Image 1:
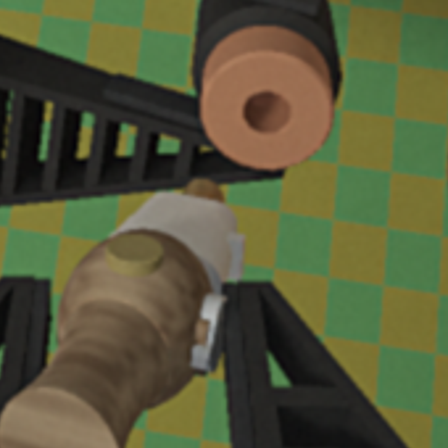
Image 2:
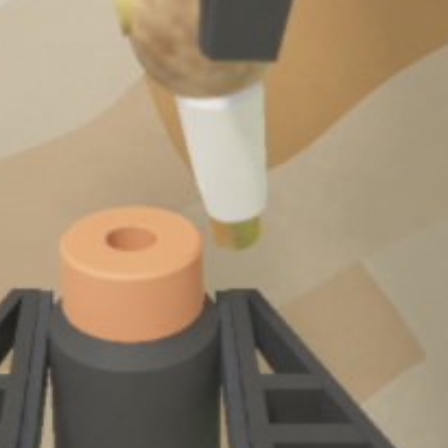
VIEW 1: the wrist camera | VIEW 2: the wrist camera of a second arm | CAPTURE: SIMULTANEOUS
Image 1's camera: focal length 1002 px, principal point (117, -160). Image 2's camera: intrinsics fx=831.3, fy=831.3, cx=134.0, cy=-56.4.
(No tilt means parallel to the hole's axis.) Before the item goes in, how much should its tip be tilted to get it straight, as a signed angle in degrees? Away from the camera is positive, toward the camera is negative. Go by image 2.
-14°
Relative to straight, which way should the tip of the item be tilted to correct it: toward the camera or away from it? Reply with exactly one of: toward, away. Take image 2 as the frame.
toward
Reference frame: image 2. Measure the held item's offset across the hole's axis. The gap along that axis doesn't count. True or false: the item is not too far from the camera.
True
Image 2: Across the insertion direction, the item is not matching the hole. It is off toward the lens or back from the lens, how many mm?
Toward the lens, 4.6 mm.
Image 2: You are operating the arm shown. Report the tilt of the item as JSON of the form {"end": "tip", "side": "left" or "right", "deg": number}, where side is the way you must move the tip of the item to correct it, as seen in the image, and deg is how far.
{"end": "tip", "side": "left", "deg": 7}
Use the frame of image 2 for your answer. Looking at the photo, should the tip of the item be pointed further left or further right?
It should be pointed further left.
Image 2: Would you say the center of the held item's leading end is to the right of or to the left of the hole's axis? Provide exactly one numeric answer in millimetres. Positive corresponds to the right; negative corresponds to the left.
10.2
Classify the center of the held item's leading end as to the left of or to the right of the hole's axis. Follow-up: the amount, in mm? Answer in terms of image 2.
Right, 10.2 mm
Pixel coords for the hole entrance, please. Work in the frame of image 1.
(267, 113)
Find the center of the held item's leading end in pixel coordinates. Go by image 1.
(204, 198)
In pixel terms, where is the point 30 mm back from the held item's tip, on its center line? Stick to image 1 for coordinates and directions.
(112, 357)
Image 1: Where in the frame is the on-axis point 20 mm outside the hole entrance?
(270, 231)
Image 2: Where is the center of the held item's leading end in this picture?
(236, 233)
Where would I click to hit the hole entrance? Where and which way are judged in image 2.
(131, 237)
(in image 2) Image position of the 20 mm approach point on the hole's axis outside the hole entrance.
(125, 43)
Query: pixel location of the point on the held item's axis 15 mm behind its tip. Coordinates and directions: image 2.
(215, 96)
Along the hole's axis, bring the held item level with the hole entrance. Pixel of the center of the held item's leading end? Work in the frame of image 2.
(236, 261)
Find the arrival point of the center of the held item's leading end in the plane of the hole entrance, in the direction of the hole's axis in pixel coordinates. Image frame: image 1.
(205, 183)
